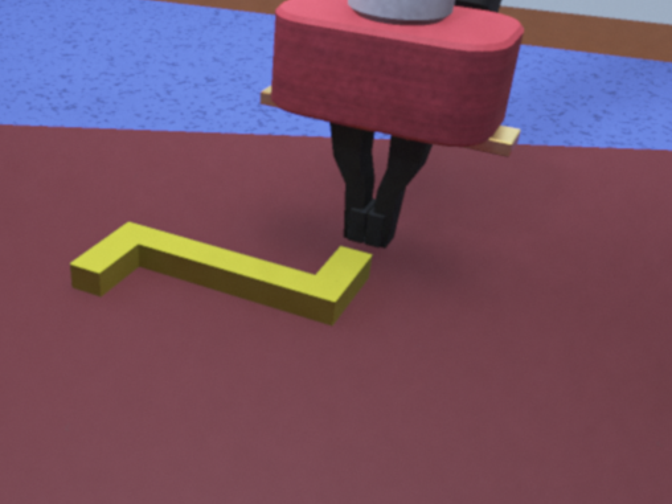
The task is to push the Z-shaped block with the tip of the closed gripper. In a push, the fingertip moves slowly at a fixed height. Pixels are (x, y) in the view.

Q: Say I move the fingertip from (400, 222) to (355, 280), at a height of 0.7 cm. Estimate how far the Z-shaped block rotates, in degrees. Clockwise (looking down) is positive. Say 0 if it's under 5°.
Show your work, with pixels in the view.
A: In the view, it goes mostly down.
The center of mass is at (224, 271).
The push's line passes right of the center of mass.
Pushing down, right of the center of mass, turns it clockwise.
Answer: 15
